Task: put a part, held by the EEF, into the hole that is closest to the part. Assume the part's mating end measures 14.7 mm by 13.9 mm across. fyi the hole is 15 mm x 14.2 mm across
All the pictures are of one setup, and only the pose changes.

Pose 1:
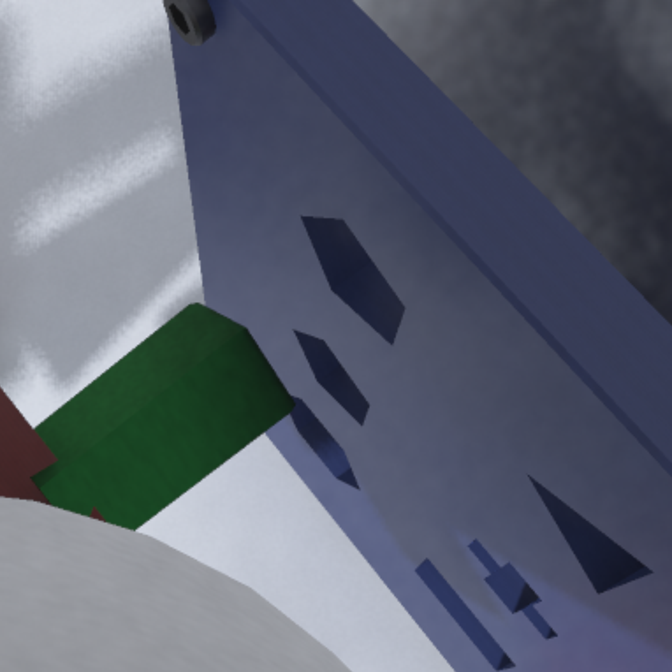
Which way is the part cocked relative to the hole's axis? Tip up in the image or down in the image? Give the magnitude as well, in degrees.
up, 2°

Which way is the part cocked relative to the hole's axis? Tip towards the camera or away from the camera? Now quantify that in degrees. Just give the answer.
away, 5°

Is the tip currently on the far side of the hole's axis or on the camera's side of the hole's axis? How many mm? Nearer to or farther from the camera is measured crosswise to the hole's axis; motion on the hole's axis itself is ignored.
far side, 1.6 mm
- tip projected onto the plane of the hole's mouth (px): [352, 284]
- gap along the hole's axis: 11.3 mm

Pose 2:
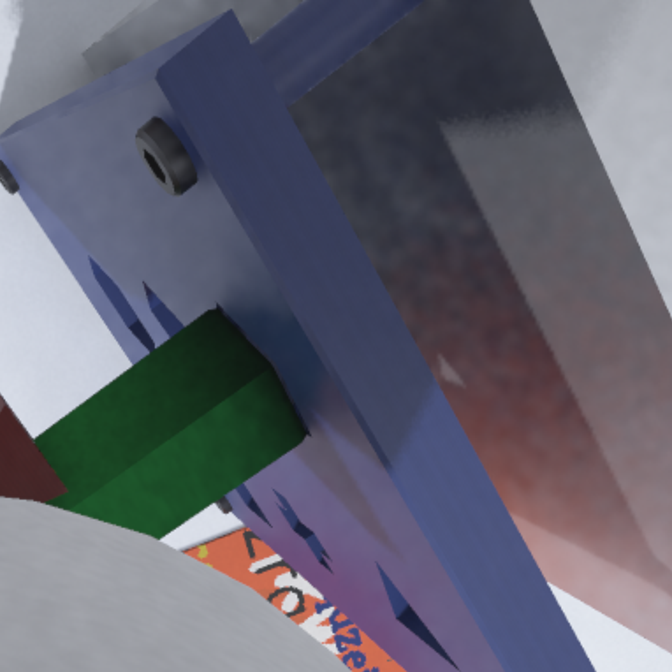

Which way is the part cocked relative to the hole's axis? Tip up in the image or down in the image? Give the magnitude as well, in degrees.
0°

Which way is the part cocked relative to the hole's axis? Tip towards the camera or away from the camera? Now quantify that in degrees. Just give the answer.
0°

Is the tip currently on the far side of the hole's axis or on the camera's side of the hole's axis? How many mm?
0.0 mm
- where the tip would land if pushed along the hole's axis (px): [259, 372]
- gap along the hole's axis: 0.2 mm

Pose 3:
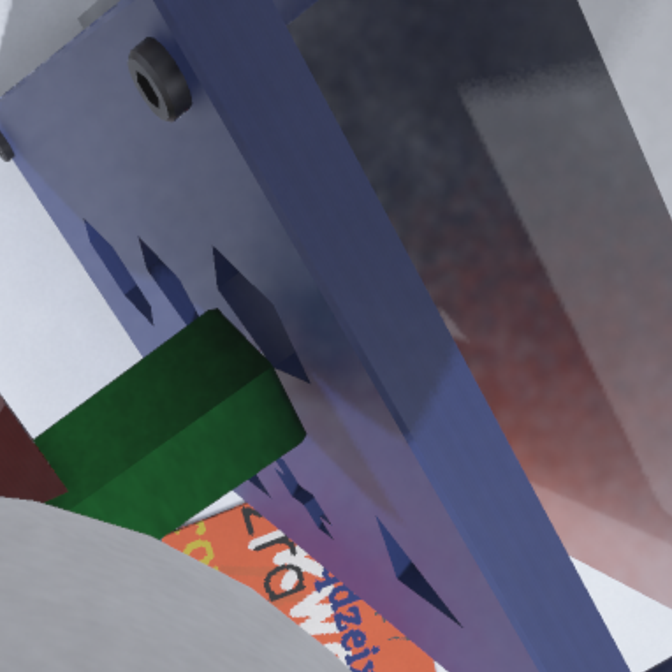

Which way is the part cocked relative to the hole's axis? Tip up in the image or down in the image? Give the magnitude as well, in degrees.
0°

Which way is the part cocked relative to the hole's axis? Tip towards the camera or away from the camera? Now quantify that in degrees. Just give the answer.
0°

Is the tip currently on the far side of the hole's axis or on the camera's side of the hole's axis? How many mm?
far side, 1.8 mm
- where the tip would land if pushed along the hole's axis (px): [279, 358]
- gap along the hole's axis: 2.2 mm
